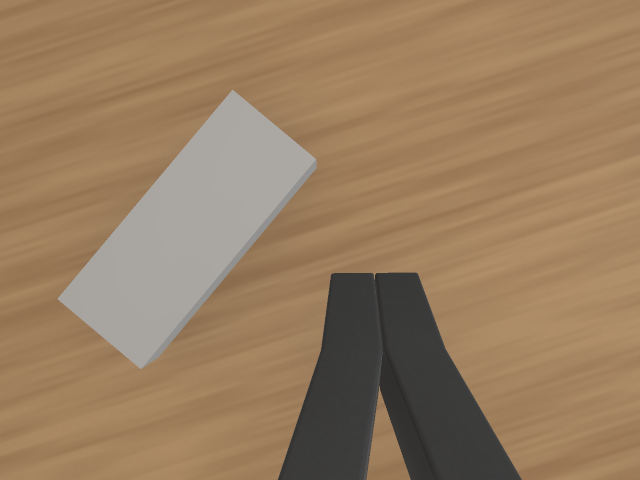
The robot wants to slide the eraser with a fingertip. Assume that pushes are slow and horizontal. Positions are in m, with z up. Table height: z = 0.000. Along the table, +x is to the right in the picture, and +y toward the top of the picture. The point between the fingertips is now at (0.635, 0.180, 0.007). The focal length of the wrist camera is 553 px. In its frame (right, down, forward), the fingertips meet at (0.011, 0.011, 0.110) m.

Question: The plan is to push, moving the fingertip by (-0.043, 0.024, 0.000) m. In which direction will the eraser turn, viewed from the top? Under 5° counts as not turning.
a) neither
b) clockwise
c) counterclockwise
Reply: c

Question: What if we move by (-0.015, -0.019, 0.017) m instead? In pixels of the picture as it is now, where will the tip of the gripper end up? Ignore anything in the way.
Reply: (294, 419)

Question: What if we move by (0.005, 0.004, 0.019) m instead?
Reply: (415, 279)
